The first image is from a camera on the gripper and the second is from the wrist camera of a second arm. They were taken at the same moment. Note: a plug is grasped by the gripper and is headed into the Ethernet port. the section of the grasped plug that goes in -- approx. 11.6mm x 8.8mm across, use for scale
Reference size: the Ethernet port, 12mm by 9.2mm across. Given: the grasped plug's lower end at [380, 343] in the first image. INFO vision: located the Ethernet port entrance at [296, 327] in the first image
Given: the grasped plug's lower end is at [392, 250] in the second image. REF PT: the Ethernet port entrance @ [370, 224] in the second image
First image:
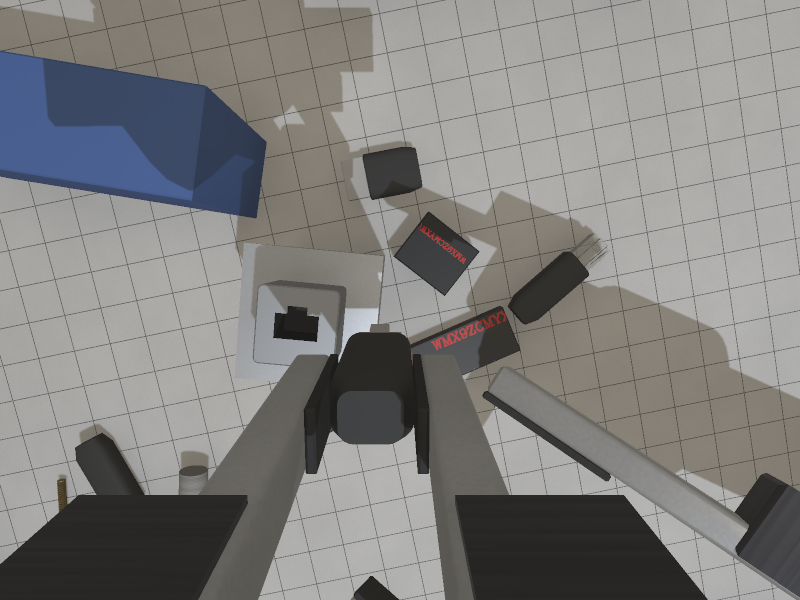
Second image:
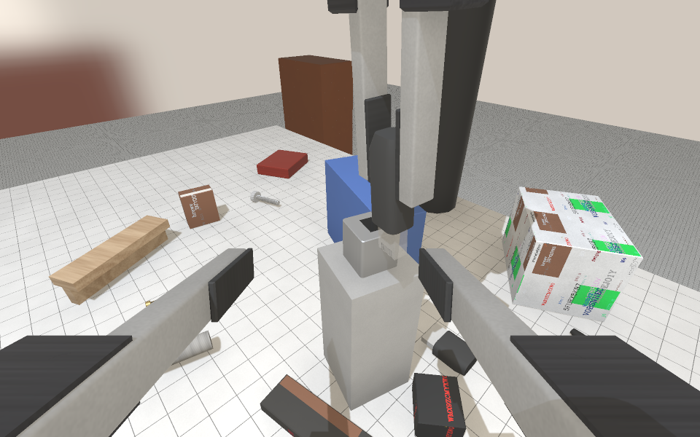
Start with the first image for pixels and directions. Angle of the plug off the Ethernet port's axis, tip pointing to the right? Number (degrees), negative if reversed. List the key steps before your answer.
Tip at [380, 343]
50 mm back along its center line: [371, 410]
If it were straight, that would be at [376, 389]
The difference has a component of 5.0 px to the left
At about 5.54 px/mm, that's 5.0 / 5.54 = 0.9 mm
Its tail end leans asin(0.9 / 50) = 1° that way, so its tip points to the right
So: 1
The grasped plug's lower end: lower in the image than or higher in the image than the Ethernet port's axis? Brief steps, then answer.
Tip at [380, 343], Ethernet port at [296, 327]
Gap along the axis ≈ 0.5 mm
Pushed straight in, it lands at [380, 343]
Its miss has a component of 16.1 px toward the bottom of the picture
Scale that way ≈ 3.61 px/mm
Offset = 16.1 / 3.61 = 4.5 mm
So: lower
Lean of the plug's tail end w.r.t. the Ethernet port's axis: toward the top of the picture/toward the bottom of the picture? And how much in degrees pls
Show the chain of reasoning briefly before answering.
Tip at [380, 343]
50 mm back along its center line: [371, 410]
If it were straight, that would be at [376, 389]
The difference has a component of 20.6 px toward the bottom of the picture
At about 5.42 px/mm, that's 20.6 / 5.42 = 3.8 mm
Its tail end leans asin(3.8 / 50) = 4° that way, so its tip points toward the top of the picture
So: down, 4 deg
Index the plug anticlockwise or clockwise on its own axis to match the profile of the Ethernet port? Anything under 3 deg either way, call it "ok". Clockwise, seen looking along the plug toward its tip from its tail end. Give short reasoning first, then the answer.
Across its tip, its midline runs from [359, 343] to [401, 343]
Matched to the Ethernet port, that would run from [359, 341] to [401, 345]
So it's rolled about 6° anticlockwise
So: clockwise
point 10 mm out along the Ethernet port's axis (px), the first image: [289, 332]
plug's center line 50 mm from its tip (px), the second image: [392, 143]
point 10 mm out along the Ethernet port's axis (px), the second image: [371, 207]
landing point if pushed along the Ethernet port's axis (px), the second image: [392, 251]
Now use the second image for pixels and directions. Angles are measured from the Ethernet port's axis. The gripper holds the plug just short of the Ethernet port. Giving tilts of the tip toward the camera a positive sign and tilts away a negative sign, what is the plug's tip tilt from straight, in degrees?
-2°
